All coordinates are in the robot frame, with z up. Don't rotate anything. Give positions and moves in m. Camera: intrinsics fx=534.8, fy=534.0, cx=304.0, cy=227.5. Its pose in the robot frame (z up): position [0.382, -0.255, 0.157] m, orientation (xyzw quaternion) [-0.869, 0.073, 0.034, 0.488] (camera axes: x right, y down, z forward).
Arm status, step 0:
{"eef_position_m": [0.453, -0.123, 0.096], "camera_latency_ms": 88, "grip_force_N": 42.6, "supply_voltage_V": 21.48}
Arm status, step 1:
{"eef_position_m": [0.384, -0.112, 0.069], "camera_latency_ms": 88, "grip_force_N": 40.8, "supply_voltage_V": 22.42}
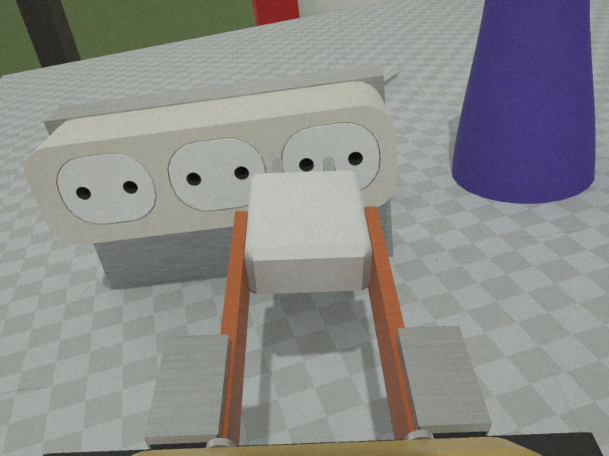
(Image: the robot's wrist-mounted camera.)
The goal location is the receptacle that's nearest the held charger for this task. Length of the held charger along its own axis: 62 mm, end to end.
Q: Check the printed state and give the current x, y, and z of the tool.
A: [0.384, -0.112, 0.069]
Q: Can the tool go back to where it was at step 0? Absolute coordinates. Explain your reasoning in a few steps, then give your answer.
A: Now at [0.384, -0.112, 0.069]
Move by [0.069, -0.011, 0.027]
x: 0.384 + 0.069 = 0.453
y: -0.112 - 0.011 = -0.123
z: 0.069 + 0.027 = 0.096
=> [0.453, -0.123, 0.096]
